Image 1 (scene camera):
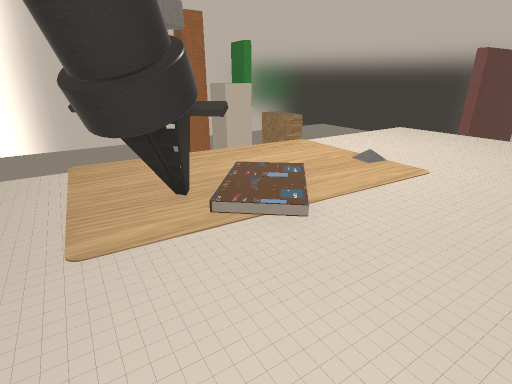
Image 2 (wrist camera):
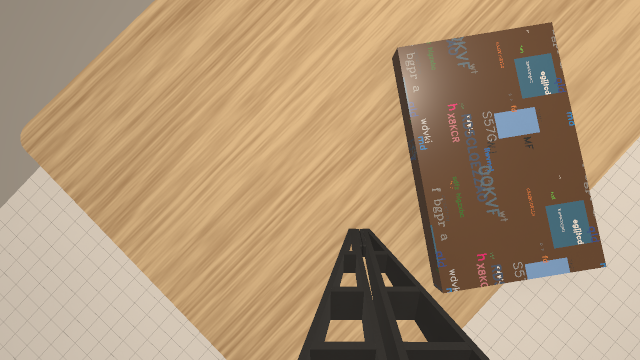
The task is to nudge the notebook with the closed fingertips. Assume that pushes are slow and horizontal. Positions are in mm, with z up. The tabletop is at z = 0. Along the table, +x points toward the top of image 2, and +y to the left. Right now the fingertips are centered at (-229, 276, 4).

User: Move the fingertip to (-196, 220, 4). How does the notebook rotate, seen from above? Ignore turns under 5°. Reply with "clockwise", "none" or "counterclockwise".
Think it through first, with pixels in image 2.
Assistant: The push goes from (358, 234) to (461, 173).
In image 2, it goes mostly right.
The center of mass is at (492, 155).
The push's line passes through the center of mass.
Pushing right, through the center of mass, slides it with almost no turn.
Answer: none
